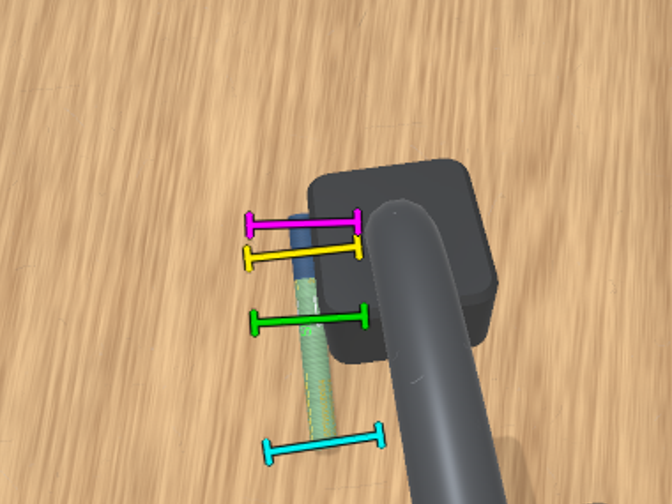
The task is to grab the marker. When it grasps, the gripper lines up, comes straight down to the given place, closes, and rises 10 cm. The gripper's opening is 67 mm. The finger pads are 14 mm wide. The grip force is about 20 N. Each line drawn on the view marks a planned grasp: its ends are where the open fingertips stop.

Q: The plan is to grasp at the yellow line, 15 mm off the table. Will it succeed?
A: No
